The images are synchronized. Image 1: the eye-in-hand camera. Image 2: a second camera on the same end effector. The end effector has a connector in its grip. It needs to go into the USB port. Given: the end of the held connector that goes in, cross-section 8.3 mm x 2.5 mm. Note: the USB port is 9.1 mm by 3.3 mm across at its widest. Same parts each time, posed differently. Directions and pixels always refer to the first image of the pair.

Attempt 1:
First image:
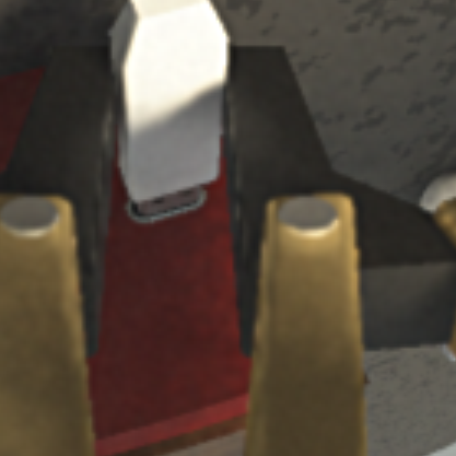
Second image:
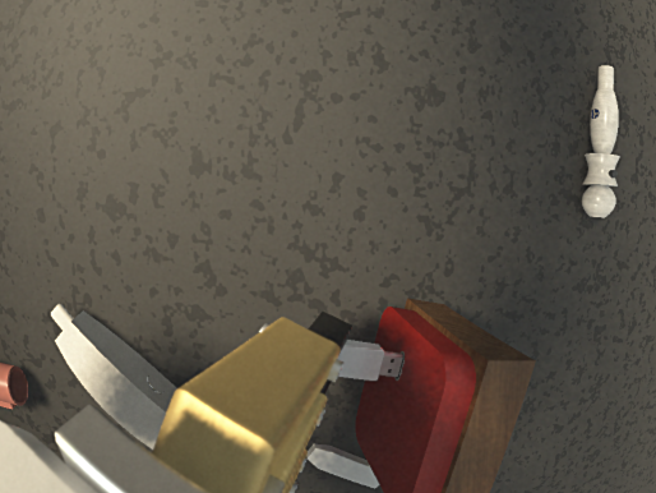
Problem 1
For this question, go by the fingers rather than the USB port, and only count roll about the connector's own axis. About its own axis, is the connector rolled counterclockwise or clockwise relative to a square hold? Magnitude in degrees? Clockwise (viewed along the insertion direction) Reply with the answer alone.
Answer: Counterclockwise, 19 degrees
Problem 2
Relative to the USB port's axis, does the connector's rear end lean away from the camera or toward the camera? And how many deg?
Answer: 0 degrees
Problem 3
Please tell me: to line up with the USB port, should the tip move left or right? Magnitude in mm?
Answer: Left, 0.4 mm
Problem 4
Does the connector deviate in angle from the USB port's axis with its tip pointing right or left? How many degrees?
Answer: 0 degrees
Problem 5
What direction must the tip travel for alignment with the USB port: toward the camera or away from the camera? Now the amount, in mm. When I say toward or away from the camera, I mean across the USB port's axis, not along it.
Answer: Away, 0.1 mm
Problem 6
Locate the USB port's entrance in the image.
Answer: x=166, y=201

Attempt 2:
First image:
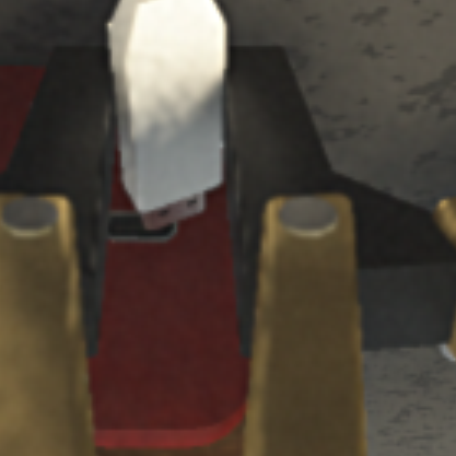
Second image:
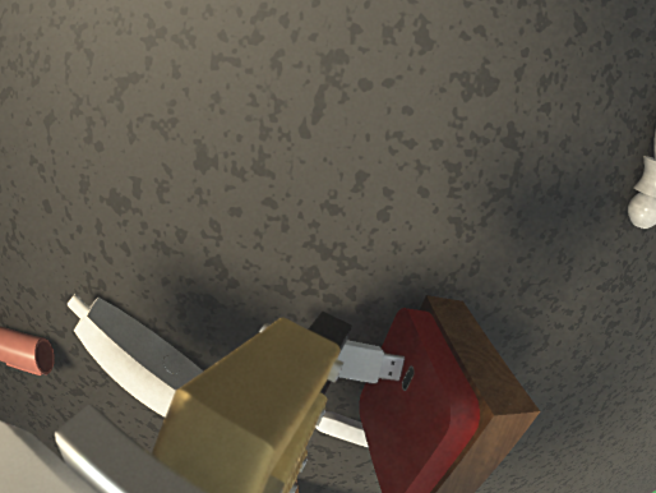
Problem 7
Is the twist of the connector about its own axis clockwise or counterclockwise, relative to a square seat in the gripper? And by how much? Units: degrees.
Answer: Counterclockwise, 24 degrees
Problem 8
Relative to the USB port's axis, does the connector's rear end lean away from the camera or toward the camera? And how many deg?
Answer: Away, 5 degrees
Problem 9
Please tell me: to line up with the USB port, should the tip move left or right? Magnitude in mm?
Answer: Left, 4.5 mm
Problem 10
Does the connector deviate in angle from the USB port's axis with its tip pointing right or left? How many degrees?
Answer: Right, 1 degree
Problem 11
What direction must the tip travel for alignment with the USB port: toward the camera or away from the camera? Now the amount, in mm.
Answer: Away, 0.5 mm
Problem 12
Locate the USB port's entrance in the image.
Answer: x=138, y=225

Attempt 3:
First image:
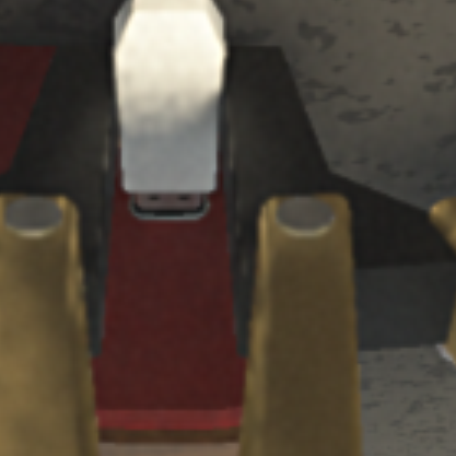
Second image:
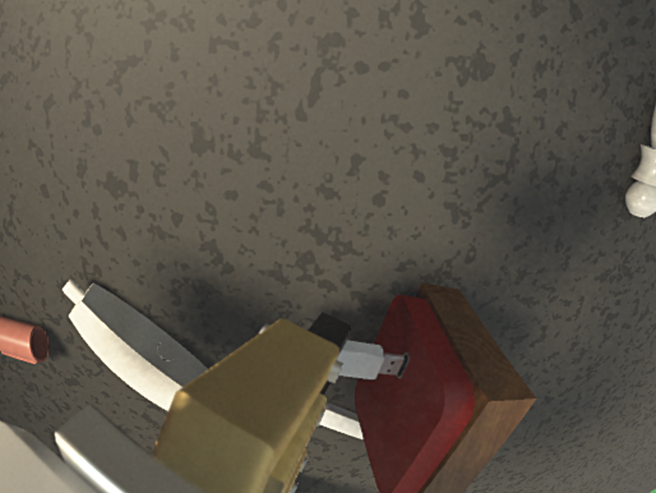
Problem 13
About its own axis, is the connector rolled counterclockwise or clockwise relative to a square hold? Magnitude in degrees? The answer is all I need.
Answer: 0 degrees
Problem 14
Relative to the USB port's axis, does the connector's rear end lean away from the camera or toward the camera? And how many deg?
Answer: 0 degrees
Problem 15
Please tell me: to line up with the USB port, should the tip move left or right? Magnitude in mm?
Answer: 0.0 mm
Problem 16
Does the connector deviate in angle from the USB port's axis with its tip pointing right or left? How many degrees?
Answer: 0 degrees
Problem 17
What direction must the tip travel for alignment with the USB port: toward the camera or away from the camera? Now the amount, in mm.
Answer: 0.0 mm
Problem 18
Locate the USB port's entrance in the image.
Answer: x=169, y=204
